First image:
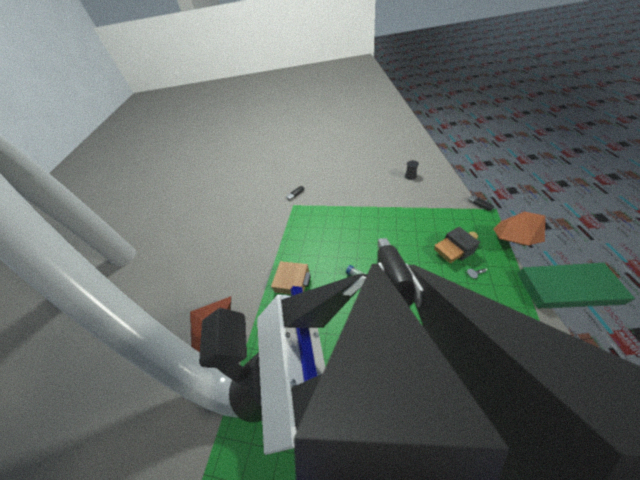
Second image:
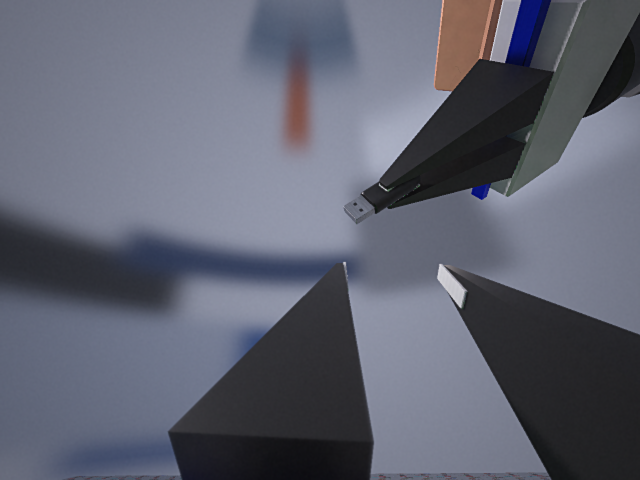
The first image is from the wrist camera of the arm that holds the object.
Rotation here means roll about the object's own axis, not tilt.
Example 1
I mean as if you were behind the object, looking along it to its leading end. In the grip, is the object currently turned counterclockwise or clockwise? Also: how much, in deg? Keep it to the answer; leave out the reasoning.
6° counterclockwise
